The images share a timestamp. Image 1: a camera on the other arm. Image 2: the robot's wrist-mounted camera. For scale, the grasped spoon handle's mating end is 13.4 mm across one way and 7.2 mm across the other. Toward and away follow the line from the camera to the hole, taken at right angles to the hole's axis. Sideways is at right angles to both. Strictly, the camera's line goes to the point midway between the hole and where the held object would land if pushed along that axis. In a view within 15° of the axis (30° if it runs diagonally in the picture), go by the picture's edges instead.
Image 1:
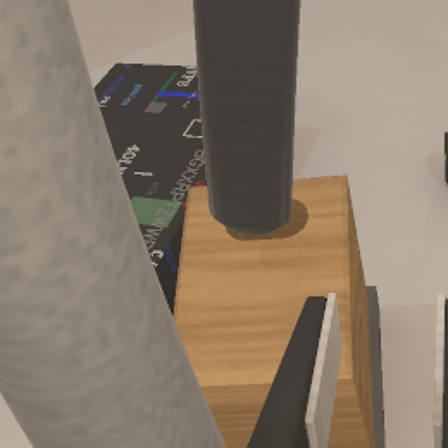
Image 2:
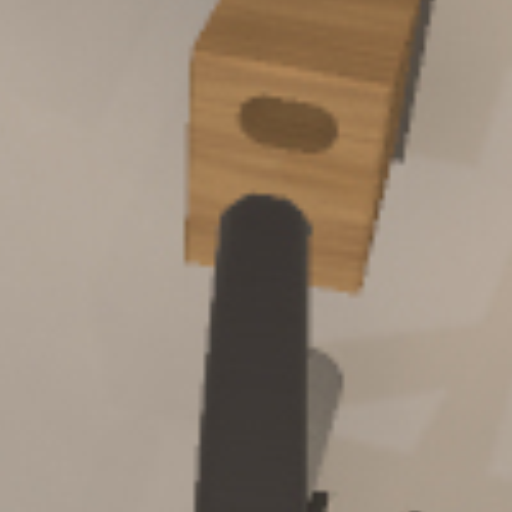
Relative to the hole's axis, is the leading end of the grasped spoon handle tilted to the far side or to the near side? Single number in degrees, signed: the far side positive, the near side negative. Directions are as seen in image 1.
5
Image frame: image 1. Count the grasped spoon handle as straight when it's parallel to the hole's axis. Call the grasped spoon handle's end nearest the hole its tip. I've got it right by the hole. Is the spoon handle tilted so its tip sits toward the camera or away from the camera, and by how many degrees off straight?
Tip away from the camera, 5°
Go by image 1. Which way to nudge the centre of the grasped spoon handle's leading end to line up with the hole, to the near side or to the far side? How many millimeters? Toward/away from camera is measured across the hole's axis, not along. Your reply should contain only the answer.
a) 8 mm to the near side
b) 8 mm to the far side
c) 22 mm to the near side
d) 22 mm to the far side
b
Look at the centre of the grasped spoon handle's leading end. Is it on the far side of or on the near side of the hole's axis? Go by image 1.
Near side
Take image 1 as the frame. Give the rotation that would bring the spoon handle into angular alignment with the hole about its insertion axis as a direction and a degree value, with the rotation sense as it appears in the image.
anticlockwise 6 deg
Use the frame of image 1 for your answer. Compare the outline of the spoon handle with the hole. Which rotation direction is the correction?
Counterclockwise
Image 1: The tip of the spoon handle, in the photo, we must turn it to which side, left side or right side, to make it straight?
right
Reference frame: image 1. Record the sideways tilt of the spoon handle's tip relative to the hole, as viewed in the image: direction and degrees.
Left, 9°
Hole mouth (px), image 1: (266, 219)
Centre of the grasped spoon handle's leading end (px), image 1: (250, 222)
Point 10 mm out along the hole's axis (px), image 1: (255, 182)
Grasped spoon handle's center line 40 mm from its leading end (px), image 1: (246, 42)
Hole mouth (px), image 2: (287, 125)
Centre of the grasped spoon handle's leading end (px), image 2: (266, 206)
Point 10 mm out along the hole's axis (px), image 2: (272, 164)
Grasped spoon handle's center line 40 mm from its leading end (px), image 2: (254, 425)
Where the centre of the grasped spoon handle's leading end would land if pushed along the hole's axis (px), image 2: (280, 167)
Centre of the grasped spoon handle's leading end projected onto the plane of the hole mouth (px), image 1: (261, 256)
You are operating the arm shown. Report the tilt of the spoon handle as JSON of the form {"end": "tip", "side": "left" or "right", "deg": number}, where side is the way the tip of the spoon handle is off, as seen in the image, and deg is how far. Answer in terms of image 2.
{"end": "tip", "side": "left", "deg": 10}
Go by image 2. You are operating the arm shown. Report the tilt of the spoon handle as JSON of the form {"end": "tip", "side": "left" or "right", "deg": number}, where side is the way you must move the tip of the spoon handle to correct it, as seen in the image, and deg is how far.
{"end": "tip", "side": "right", "deg": 10}
